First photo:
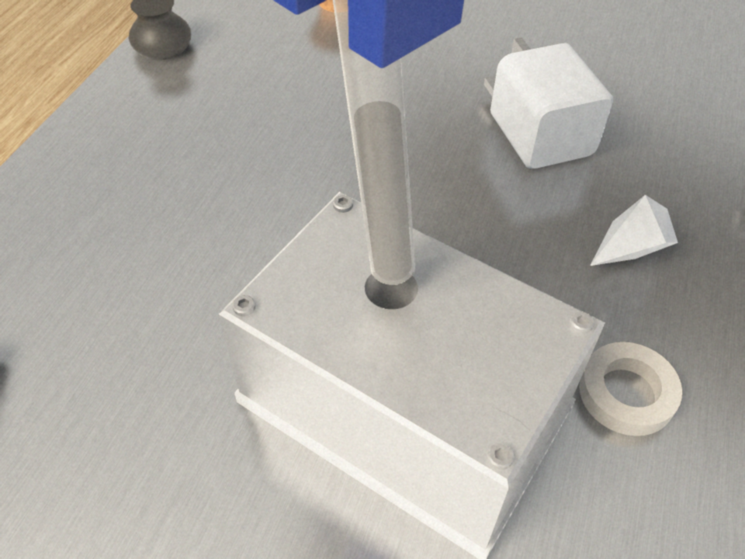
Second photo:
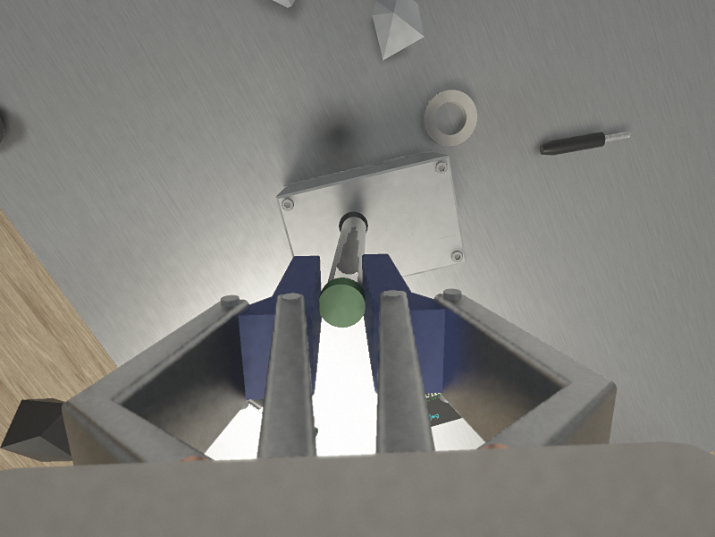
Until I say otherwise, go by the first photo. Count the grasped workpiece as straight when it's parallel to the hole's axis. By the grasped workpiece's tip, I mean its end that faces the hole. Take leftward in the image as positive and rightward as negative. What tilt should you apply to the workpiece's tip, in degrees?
6°
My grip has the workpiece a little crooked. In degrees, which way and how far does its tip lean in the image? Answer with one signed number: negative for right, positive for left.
-6°
